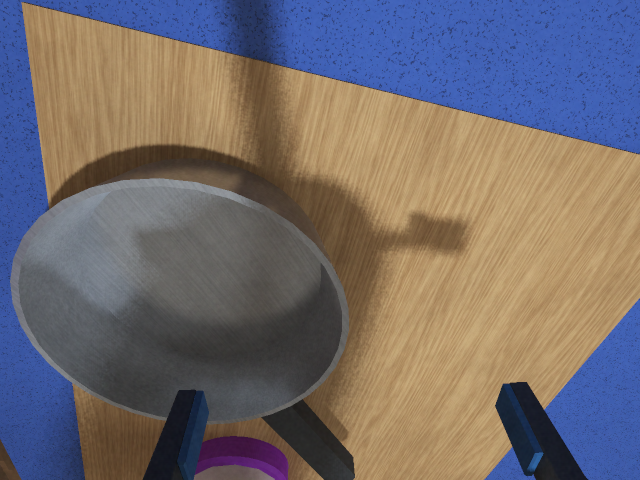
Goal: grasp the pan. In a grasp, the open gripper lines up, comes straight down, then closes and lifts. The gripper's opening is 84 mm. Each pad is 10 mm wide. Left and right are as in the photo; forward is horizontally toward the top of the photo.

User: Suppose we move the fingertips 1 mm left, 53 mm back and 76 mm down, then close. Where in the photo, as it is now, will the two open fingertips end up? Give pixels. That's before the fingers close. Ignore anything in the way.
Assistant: (251, 337) and (414, 333)

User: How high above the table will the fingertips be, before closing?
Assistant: 50 mm

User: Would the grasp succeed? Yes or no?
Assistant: No

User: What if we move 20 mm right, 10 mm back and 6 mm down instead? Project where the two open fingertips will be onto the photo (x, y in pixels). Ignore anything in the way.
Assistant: (280, 402) and (547, 395)

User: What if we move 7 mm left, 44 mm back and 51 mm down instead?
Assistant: (229, 364) and (415, 360)
